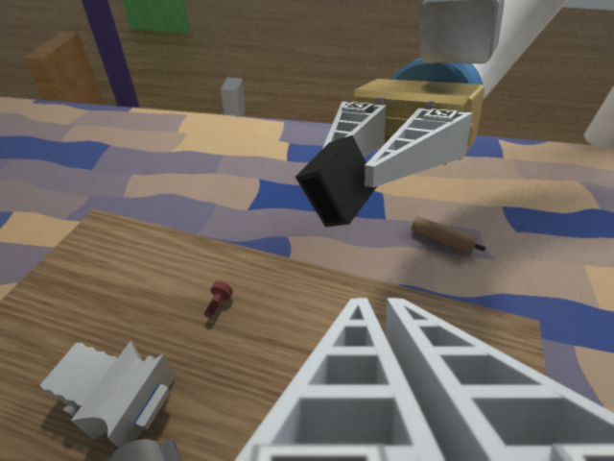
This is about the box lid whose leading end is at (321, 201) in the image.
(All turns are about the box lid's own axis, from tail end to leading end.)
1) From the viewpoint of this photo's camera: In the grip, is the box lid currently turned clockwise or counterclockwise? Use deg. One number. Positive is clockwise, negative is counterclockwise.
-24
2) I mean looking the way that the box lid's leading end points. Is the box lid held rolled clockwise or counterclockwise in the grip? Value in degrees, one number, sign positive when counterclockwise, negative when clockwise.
-24
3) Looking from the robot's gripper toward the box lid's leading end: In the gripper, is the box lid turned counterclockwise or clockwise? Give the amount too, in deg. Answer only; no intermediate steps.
Clockwise, 24 deg
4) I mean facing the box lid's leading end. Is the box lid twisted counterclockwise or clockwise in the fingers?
Counterclockwise
